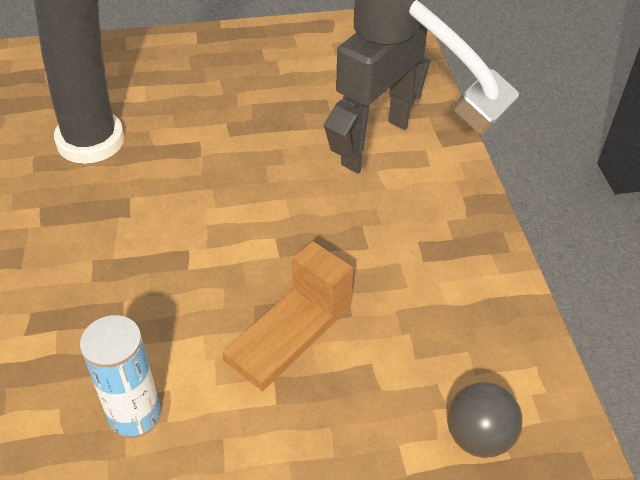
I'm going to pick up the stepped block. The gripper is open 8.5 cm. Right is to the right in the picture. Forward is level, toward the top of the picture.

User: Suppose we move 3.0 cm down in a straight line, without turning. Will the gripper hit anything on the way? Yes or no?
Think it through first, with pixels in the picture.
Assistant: Path of the gripper's tip: [375, 145] to [373, 165]
Height above the table: 13.5 cm to 10.5 cm
Nothing is in the way.
Answer: No
